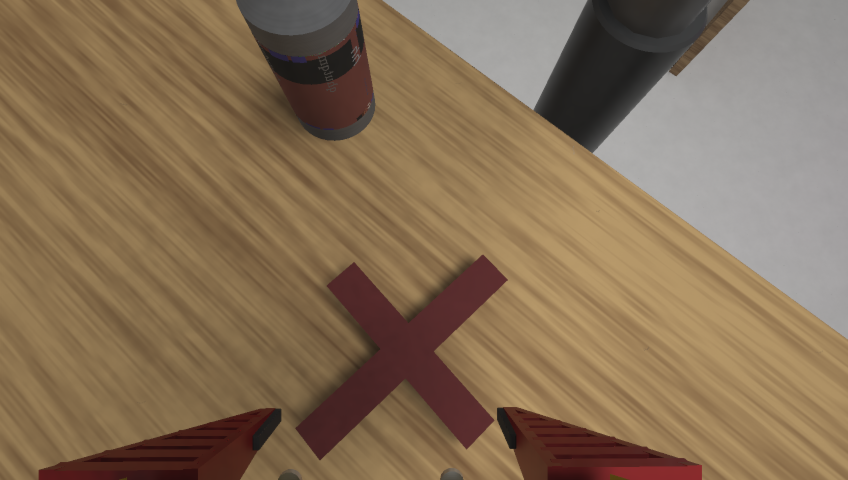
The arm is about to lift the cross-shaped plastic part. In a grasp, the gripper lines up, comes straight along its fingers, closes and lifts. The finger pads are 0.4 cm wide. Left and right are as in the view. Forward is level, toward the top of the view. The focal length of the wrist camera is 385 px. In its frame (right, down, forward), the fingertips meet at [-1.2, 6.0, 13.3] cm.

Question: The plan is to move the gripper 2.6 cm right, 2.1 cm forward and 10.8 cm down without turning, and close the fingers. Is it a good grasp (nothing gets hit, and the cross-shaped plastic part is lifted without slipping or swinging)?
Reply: No.

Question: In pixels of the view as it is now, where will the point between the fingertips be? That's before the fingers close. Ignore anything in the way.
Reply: [444, 347]
